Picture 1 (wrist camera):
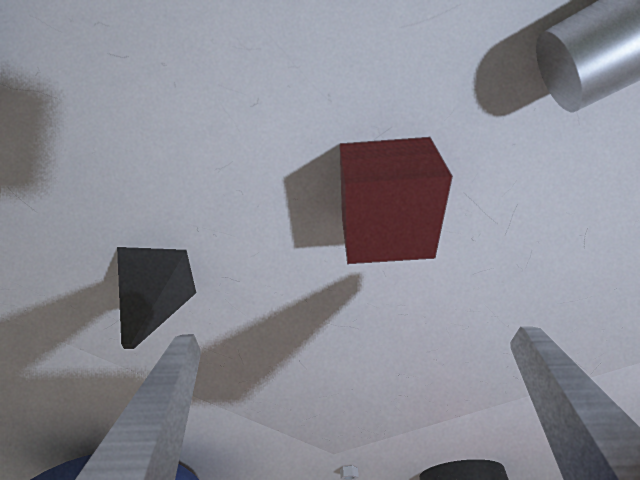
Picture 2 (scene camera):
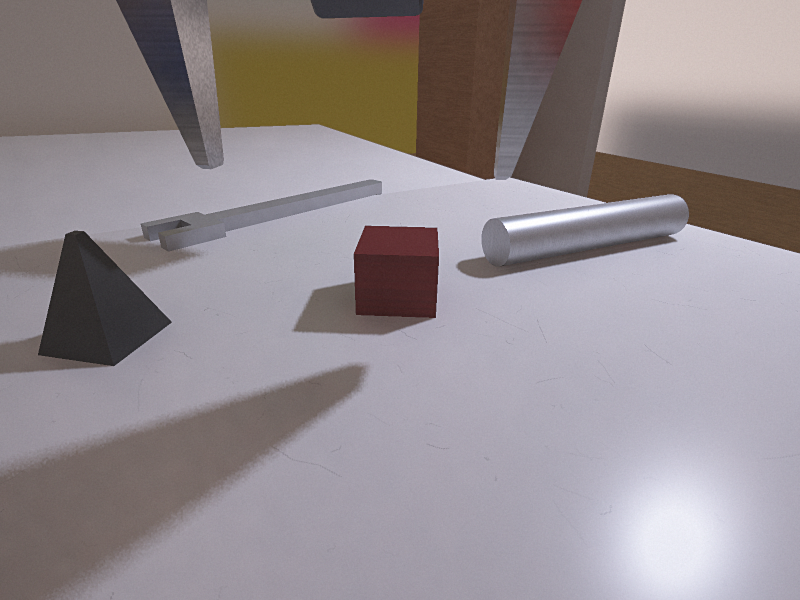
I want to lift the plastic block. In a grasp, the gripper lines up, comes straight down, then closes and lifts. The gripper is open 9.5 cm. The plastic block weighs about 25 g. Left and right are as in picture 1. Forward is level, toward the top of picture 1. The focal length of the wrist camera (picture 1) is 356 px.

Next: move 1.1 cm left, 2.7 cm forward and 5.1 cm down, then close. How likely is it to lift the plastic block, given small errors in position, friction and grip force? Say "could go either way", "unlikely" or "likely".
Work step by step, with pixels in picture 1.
Open fingertips: (182, 174) and (450, 169)
Their height above the table: 0.5 cm
Way in: clear.
The fingers overlap it by 2.1 cm from their tips.
Width at the pads: 3.2 cm
Once gripped, the pads press on it head-on.
Weight: about 25 g
Center of mass: (388, 201), 0.8 cm horizontally from the middle of where it's gripped
The pads can hold that.
Answer: likely

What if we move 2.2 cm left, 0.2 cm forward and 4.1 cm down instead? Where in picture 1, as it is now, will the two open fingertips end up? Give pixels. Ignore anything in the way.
(162, 244) and (413, 240)

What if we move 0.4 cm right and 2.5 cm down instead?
(226, 279) and (496, 273)

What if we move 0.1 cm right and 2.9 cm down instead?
(219, 269) and (482, 264)

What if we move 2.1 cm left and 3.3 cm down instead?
(160, 264) and (420, 259)

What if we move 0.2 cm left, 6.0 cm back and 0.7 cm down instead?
(228, 407) and (451, 401)
